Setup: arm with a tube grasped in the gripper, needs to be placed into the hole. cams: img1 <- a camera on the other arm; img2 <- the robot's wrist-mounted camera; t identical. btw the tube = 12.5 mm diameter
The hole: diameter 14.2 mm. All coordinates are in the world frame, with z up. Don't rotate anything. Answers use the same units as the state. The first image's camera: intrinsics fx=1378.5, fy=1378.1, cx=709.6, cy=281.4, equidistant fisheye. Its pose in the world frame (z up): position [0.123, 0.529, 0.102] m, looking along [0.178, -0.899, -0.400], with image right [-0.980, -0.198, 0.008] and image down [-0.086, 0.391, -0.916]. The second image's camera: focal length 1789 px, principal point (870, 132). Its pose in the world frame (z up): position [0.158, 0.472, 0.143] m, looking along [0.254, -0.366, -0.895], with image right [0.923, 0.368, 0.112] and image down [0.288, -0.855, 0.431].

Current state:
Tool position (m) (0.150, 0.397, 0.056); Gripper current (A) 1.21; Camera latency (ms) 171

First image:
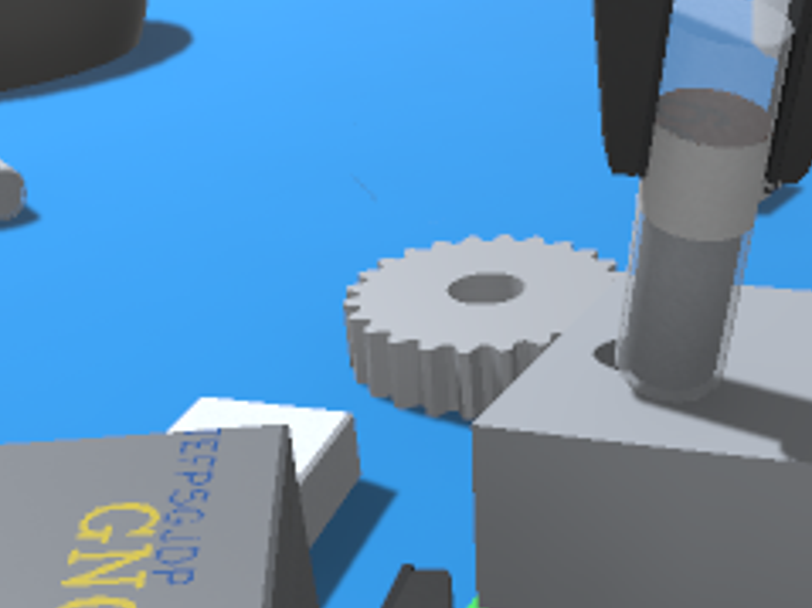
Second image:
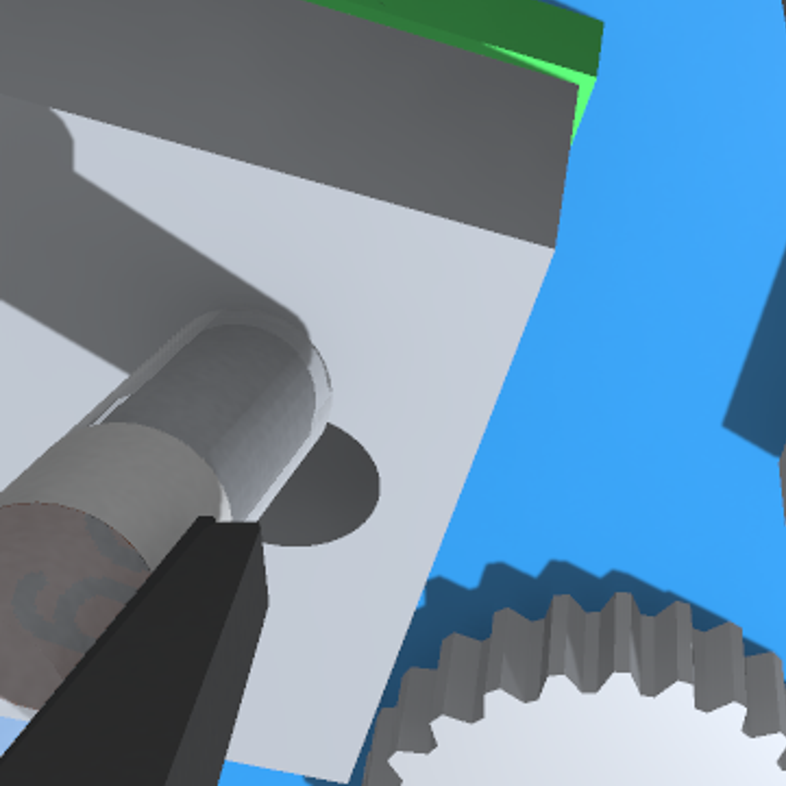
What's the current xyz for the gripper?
(0.150, 0.397, 0.056)
